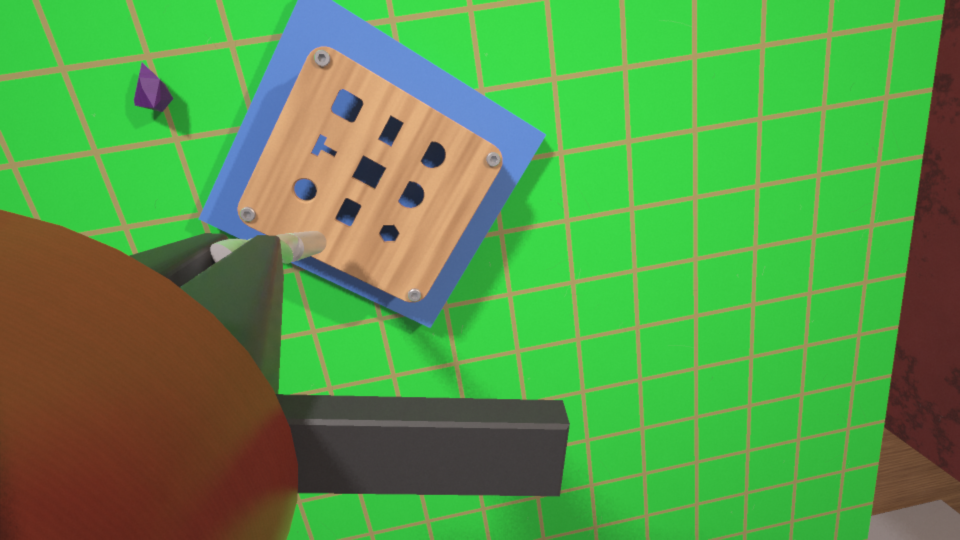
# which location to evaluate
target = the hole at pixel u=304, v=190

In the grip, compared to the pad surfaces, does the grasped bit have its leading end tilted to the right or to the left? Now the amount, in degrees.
4.1° left
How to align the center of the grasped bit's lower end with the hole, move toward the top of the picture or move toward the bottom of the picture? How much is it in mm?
17.9 mm up
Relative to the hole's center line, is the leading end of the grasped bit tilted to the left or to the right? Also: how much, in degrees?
0.6° right
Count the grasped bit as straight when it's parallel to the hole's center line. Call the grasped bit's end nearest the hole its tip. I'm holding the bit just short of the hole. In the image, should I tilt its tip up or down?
Up
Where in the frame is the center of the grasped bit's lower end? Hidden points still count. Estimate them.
(315, 242)
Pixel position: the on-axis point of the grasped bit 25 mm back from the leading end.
(302, 245)
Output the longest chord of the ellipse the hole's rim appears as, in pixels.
24
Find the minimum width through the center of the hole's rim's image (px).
22
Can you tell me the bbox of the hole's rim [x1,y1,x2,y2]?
[293, 179, 316, 201]
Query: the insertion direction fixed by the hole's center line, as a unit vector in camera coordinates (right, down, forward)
[-0.13, -0.33, 0.93]
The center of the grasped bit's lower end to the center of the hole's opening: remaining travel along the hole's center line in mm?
Hard to tell from nearly end-on: probably 18 to 44 mm. A side view would settle it.
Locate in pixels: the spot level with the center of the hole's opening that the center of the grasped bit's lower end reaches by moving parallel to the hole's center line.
(322, 229)
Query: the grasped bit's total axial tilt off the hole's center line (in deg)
14.2
